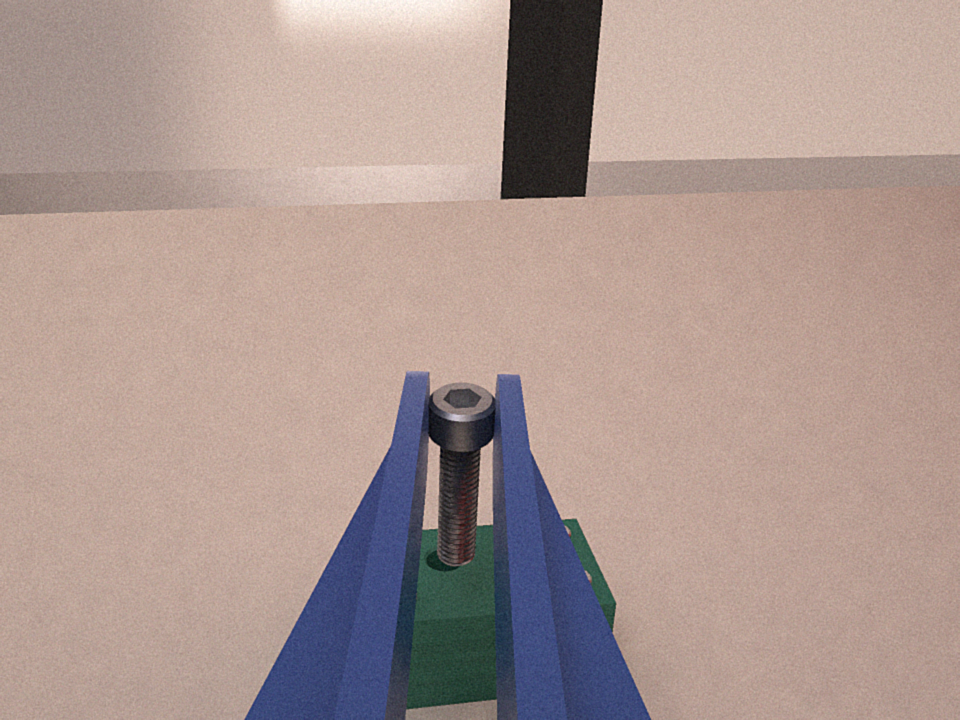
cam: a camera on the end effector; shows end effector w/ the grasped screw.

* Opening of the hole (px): [444, 558]
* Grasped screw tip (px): [456, 553]
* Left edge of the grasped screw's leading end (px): [437, 552]
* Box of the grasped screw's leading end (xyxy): [437, 540, 474, 567]
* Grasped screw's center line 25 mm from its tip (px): [461, 419]
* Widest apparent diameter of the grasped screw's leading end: 38 px
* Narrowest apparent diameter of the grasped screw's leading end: 26 px
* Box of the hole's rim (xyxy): [426, 547, 462, 569]
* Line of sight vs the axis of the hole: 53°
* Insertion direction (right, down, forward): [-0.04, 0.91, 0.42]
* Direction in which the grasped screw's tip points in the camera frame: [-0.05, 0.85, 0.52]
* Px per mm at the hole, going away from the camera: 3.6
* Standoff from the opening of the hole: 11.2 mm
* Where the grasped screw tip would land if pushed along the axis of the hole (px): [454, 611]
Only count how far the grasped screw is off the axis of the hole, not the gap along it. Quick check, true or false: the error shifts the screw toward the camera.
True
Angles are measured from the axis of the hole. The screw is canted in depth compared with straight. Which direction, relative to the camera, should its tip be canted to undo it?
Toward the camera
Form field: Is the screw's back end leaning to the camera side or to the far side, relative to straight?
The back end leans 6° to the camera side.
